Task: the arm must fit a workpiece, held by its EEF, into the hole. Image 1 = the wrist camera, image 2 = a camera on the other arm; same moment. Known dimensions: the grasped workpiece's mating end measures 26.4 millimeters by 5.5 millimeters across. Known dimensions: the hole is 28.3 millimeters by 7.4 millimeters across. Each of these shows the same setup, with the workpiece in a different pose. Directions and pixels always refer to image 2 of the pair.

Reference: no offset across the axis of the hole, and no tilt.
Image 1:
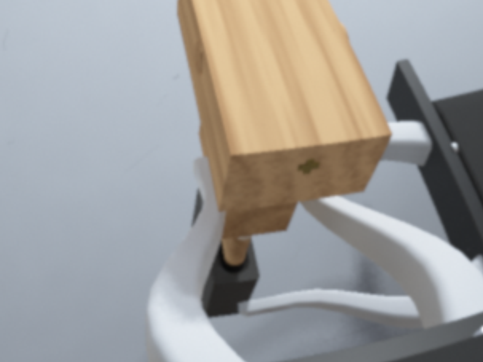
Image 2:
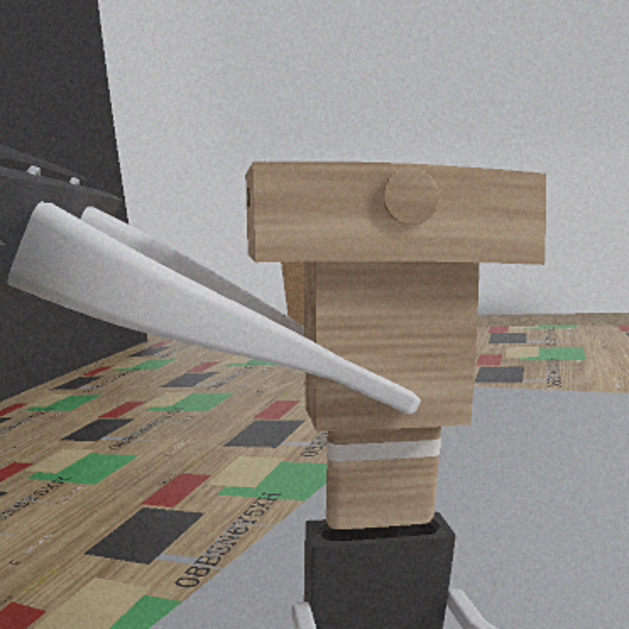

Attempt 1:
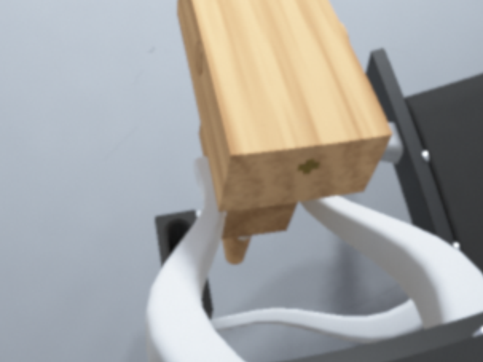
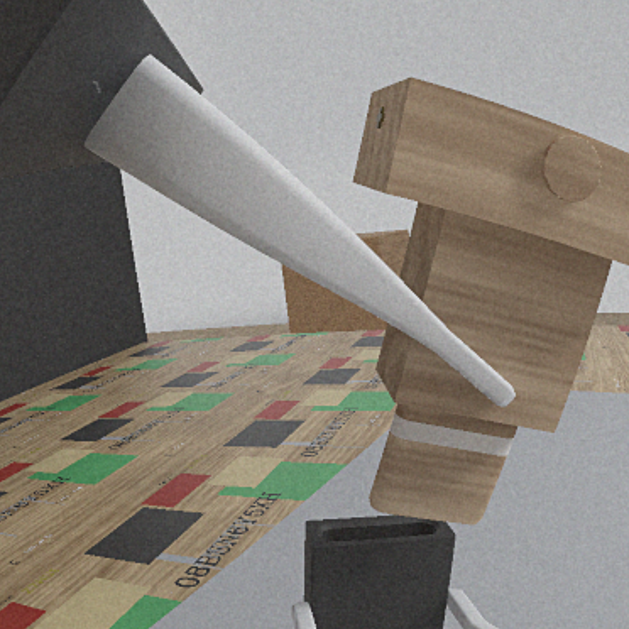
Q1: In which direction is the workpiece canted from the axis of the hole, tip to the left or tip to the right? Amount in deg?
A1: Left, 13°
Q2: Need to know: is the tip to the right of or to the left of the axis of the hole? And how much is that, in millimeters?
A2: Right, 10.0 mm
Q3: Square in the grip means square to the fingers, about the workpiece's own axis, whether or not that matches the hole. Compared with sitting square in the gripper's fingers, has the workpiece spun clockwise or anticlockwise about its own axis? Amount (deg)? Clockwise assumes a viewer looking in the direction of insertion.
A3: 0°
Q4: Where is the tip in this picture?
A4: (425, 512)
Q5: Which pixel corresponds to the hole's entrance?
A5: (379, 529)
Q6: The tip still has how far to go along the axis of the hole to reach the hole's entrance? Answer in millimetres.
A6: 11.1 mm

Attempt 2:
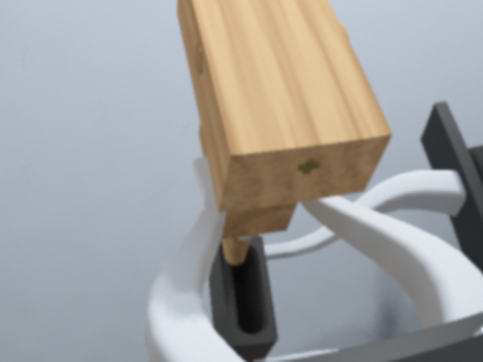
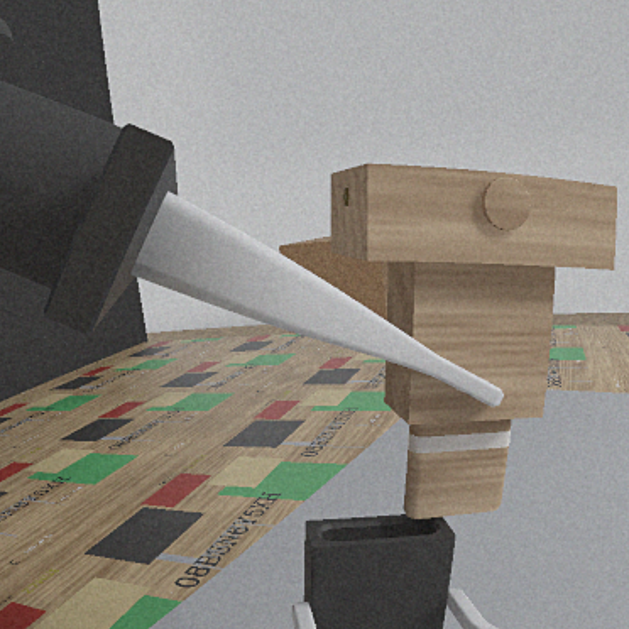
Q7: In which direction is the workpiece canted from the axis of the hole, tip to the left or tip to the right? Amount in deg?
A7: Left, 1°
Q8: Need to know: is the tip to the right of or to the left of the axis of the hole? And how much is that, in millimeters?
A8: Right, 17.5 mm
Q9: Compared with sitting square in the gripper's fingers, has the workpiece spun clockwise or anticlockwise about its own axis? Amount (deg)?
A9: 0°
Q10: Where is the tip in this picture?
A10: (452, 510)
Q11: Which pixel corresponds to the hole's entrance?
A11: (379, 529)
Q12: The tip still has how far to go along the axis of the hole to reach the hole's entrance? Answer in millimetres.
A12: 1.7 mm

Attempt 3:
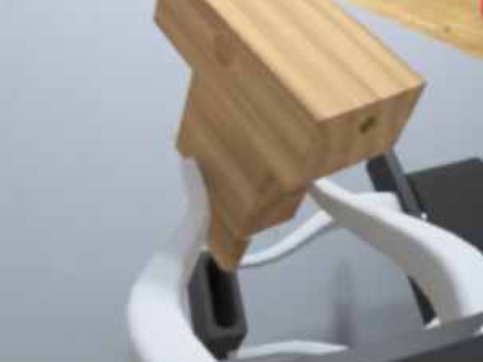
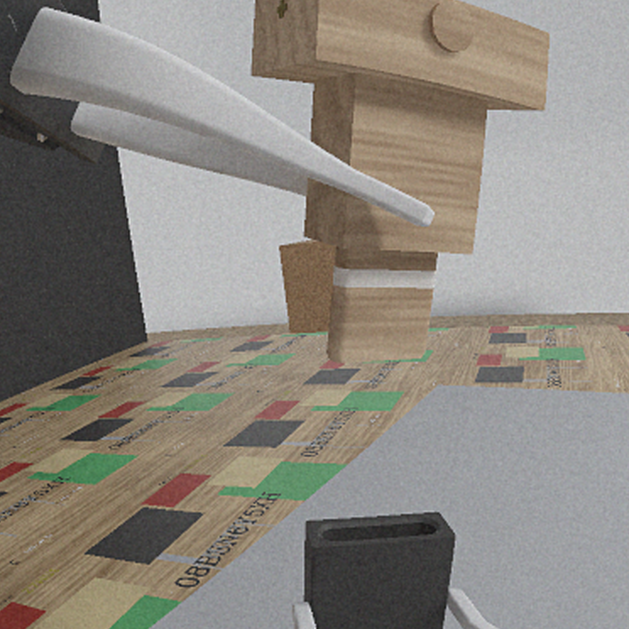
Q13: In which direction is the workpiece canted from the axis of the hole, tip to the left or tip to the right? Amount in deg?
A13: Left, 6°
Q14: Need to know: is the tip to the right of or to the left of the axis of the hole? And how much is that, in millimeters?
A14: Left, 2.4 mm
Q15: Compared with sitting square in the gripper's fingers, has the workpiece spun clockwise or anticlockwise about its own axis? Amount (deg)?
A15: Anticlockwise, 19°
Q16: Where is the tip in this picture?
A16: (377, 357)
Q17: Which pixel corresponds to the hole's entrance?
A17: (379, 529)
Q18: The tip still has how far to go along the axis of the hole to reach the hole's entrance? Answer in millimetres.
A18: 39.5 mm

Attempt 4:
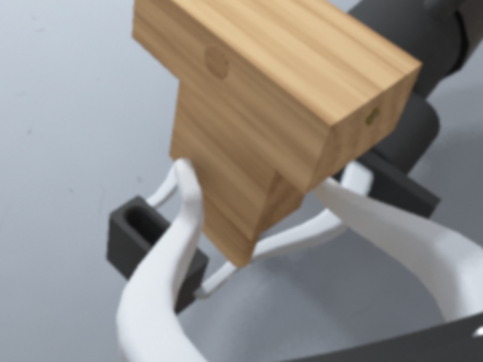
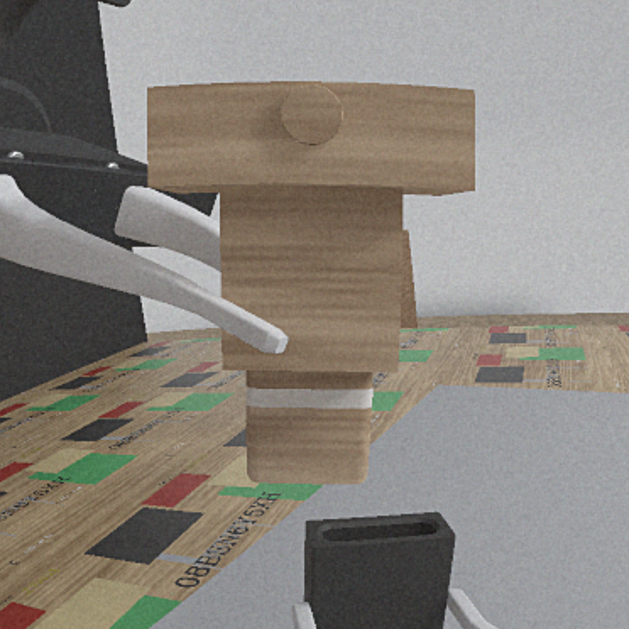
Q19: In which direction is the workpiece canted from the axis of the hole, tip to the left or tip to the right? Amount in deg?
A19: Left, 1°
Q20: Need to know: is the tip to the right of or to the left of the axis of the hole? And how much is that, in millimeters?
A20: Left, 17.0 mm
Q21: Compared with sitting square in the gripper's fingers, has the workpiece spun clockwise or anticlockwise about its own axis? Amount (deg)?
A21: Anticlockwise, 29°
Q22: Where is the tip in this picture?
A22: (307, 479)
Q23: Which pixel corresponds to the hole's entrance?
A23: (379, 529)
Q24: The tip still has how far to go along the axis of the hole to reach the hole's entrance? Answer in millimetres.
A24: 16.0 mm

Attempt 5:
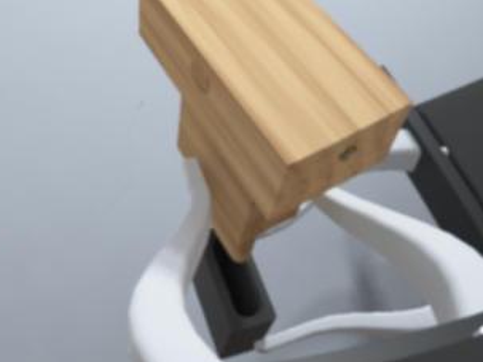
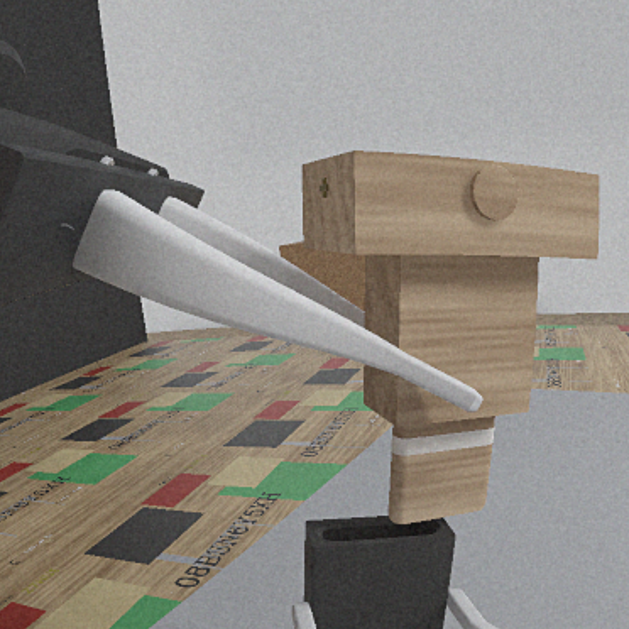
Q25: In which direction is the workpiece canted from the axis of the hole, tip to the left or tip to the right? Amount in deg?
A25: 0°
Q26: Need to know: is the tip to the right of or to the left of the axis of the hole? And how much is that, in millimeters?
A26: Right, 13.6 mm
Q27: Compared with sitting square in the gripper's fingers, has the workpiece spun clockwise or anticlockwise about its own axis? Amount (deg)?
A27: Anticlockwise, 20°
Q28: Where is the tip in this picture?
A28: (437, 512)
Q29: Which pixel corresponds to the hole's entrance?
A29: (379, 529)
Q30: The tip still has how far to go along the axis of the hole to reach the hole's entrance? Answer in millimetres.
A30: 3.5 mm
